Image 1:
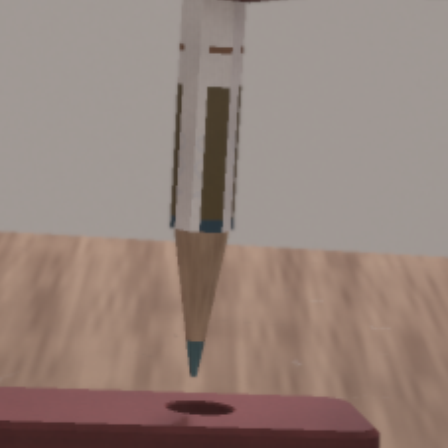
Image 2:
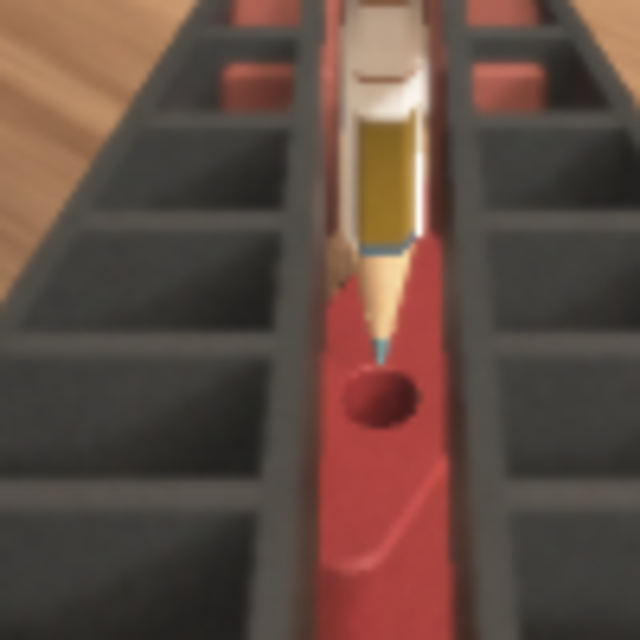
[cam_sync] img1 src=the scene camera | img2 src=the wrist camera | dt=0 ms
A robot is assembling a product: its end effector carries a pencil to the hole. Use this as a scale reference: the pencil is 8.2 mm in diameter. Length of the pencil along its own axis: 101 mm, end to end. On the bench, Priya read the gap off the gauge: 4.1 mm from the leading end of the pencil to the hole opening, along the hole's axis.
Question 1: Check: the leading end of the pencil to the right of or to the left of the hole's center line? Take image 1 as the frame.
left
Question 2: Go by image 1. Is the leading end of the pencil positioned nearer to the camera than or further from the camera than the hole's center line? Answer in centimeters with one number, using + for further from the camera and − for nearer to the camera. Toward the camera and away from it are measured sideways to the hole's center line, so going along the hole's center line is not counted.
-0.07
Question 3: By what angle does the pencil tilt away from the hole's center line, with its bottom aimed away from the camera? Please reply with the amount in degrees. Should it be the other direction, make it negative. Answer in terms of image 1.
-1
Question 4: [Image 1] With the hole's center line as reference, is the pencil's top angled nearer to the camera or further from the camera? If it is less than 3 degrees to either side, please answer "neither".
neither
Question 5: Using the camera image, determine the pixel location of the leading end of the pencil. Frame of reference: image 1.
[193, 376]
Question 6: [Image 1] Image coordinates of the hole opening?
[199, 407]
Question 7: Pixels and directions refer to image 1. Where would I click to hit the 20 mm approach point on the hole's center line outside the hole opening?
[208, 253]
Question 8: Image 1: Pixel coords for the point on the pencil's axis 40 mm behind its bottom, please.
[210, 65]
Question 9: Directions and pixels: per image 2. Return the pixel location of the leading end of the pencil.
[380, 361]
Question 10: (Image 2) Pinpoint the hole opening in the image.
[379, 396]
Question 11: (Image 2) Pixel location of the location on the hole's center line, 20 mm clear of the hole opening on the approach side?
[379, 262]
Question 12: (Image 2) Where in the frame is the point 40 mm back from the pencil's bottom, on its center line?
[382, 75]
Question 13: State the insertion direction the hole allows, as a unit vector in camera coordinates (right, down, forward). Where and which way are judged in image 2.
[0.00, 0.82, 0.58]
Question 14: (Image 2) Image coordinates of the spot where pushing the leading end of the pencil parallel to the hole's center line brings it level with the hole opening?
[380, 387]
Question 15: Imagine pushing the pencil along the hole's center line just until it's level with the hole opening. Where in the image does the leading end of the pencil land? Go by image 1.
[191, 408]
